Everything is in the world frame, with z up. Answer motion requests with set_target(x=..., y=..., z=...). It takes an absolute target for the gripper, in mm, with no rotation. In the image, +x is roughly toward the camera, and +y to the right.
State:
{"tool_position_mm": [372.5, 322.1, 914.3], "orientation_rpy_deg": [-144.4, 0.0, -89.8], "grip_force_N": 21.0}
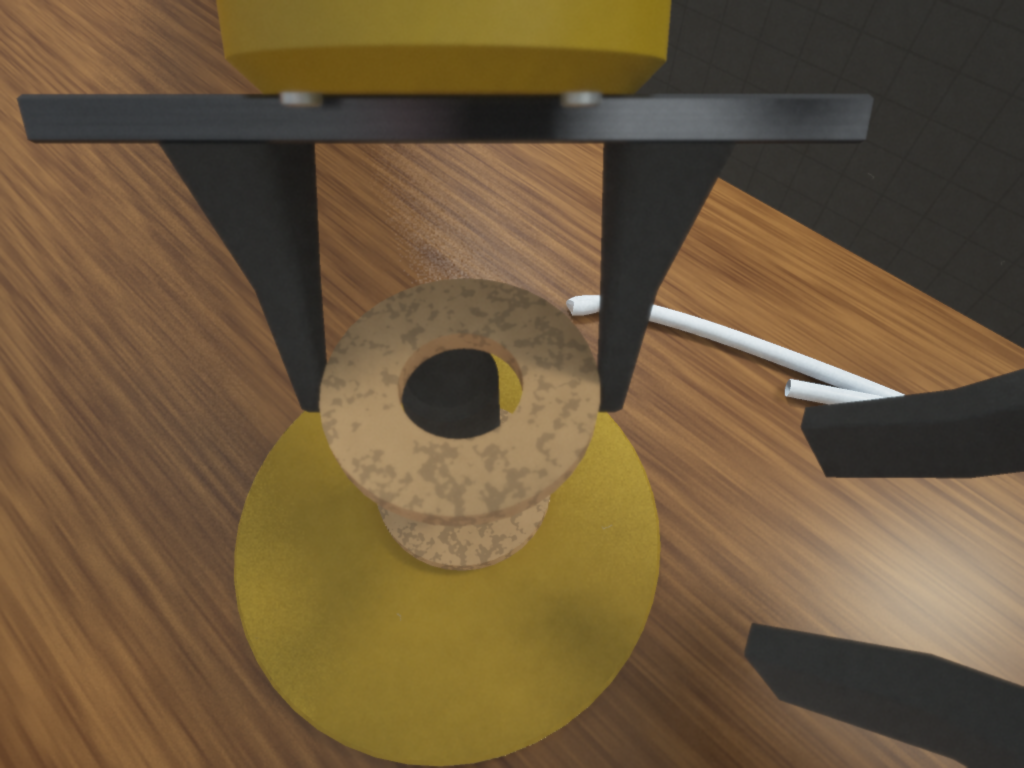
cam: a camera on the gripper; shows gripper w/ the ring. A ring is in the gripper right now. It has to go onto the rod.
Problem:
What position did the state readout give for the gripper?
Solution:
[372.5, 322.1, 914.3]
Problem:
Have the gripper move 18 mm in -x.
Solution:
set_target(x=354.5, y=322.1, z=914.3)
